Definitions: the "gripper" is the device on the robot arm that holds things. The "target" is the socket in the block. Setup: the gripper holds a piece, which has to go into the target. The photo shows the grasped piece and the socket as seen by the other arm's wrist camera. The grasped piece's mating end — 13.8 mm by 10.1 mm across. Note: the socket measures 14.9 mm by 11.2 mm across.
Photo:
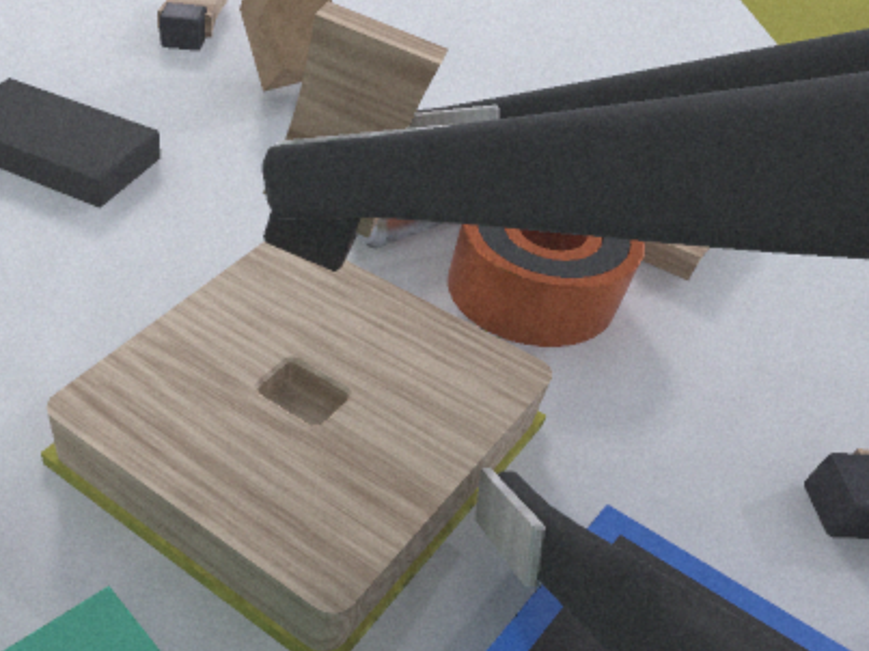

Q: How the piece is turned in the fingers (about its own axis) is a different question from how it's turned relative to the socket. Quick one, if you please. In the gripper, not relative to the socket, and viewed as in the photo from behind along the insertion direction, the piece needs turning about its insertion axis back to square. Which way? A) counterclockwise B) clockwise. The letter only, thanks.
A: B

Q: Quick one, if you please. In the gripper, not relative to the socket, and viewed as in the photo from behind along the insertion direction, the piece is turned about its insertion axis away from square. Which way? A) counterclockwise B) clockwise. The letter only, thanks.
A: A

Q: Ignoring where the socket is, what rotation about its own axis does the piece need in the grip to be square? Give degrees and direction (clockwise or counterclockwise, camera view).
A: 20° clockwise

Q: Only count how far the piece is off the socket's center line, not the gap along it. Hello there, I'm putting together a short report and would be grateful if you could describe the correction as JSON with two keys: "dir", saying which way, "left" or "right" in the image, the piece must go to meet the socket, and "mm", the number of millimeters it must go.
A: {"dir": "right", "mm": 2.1}

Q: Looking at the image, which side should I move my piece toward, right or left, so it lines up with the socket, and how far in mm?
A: Right, 2.1 mm

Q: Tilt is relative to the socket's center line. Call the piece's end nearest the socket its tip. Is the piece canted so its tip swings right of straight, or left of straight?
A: Left

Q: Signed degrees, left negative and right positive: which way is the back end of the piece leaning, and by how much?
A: +12°

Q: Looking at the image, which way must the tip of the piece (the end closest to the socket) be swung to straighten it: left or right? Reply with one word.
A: right

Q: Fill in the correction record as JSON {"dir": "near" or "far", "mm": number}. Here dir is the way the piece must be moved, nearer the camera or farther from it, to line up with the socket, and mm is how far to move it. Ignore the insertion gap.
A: {"dir": "near", "mm": 4.6}

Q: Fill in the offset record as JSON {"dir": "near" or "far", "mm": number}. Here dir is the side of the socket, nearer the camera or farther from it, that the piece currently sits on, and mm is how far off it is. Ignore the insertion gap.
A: {"dir": "far", "mm": 4.6}

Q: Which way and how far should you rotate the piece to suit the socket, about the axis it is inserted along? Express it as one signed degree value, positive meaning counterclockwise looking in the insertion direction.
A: -20°

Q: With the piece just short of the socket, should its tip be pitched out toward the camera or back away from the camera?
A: Back away from the camera

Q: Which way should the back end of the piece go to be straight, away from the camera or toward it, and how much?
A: Toward the camera, 5 degrees.
